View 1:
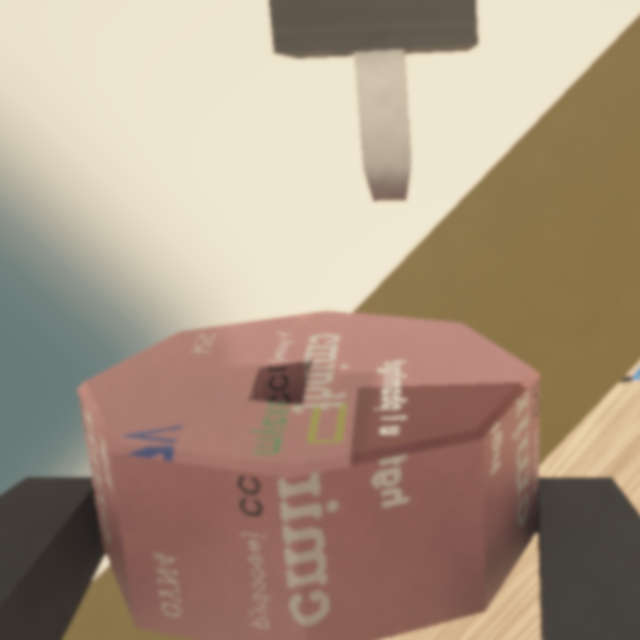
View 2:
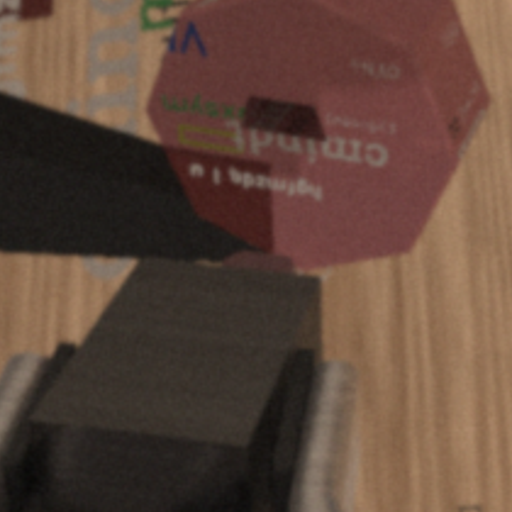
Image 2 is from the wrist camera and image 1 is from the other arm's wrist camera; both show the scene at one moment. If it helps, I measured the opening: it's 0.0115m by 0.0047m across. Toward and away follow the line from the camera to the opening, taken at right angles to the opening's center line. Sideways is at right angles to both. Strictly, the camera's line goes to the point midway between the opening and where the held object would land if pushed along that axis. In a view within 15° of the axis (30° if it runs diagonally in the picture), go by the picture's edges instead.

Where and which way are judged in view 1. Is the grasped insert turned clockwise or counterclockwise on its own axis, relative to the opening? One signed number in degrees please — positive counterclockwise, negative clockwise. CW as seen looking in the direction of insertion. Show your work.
Across its tip, its midline runs from [374, 198] to [407, 197]
Matched to the opening, that would run from [374, 198] to [407, 197]
So it's rolled about 0°
Answer: 0
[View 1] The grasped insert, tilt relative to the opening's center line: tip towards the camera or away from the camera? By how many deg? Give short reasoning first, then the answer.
Tip at [390, 197]
10 mm back along its center line: [381, 75]
If it were straight, that would be at [385, 75]
The difference has a component of 1.7 px away from the camera
At about 1.47 px/mm, that's 1.7 / 1.47 = 1.2 mm
Its back end leans asin(1.2 / 10) = 7° that way, so its tip points towards the camera
Answer: Towards, 7 degrees
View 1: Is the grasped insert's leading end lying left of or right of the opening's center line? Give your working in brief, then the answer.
Tip at [390, 197], opening at [281, 382]
Gap along the axis ≈ 15.0 mm
Pushed straight in, it lands at [398, 363]
Its miss has a component of 118.0 px right
Scale that way ≈ 11.37 px/mm
Offset = 118.0 / 11.37 = 10.4 mm
Answer: Right
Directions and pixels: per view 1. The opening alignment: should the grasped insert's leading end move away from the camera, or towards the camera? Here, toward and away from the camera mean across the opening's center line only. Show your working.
View 1: tip at [390, 197], opening at [281, 382]
View 2: tip at [267, 264], opening at [282, 117]
Let g be the gap along the axis, d the offset away from view 1's camera, and s the offset to the right in view 1
s ≈ 10.4 mm
In view 1 it looks 15.0 mm out along the axis: 0.94 g + 0.34 d - 0.02 s = 15.0
In view 2 it looks 9.1 mm across the axis (right is positive): 0.77 d + 0.64 s = 9.1
Solving: g = 15.0 mm, d = 3.2 mm
Answer: Towards
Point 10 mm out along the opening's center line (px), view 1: [271, 269]
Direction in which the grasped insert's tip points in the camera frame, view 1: [0.04, 0.96, 0.29]
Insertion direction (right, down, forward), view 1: [0.00, 0.92, 0.40]
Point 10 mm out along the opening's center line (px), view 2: [248, 159]
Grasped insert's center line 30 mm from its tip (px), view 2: [169, 452]
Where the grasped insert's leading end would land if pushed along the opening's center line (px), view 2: [315, 194]
